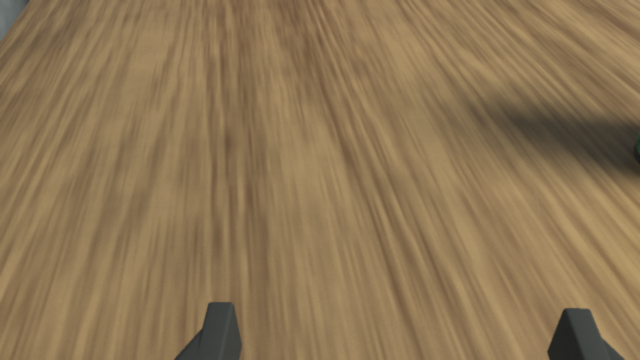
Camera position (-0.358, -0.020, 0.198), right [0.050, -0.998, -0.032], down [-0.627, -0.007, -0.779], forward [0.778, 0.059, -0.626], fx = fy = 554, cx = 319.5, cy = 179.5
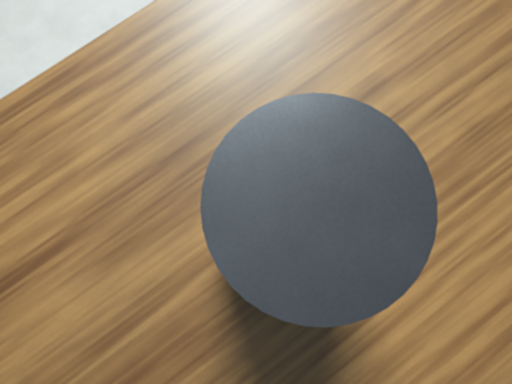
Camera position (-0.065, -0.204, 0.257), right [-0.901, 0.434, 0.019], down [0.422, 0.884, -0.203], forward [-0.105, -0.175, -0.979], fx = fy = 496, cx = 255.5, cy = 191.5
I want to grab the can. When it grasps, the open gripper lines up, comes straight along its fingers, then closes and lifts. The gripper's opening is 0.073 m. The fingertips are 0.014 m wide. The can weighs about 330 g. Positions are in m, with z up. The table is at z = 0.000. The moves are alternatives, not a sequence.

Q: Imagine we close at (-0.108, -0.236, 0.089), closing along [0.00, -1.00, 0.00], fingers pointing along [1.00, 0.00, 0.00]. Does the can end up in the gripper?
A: No.

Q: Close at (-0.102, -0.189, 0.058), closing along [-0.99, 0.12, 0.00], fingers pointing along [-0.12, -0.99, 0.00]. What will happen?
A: It slips out as the fingers close.

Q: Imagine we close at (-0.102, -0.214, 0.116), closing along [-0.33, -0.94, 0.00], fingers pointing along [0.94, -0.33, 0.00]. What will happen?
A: It's held firmly, and lifts cleanly.

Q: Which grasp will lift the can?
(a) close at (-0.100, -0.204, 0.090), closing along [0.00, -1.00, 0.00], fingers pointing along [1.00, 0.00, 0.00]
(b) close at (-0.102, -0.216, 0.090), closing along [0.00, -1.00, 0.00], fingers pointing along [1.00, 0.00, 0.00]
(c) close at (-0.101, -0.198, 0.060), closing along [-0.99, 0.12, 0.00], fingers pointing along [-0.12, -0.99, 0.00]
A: (b)
